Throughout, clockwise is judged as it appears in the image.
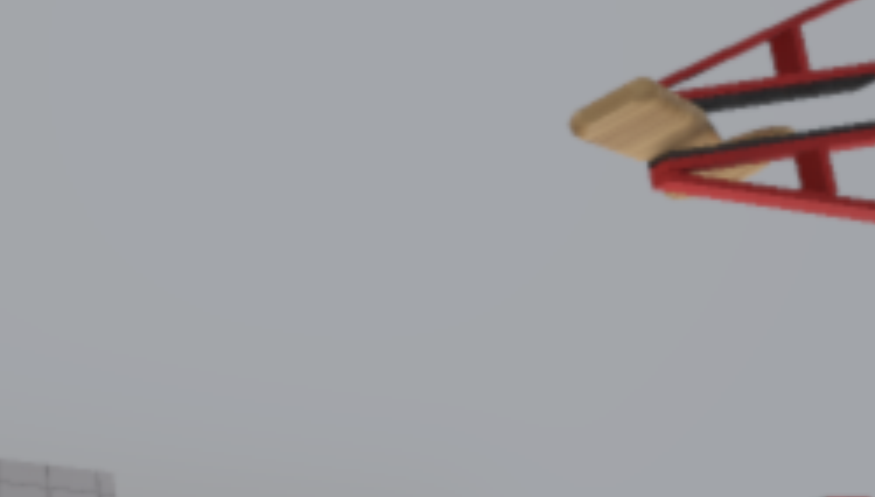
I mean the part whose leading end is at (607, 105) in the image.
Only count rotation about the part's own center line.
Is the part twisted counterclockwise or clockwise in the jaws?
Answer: Counterclockwise
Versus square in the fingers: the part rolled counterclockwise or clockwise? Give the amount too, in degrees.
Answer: Counterclockwise, 16°
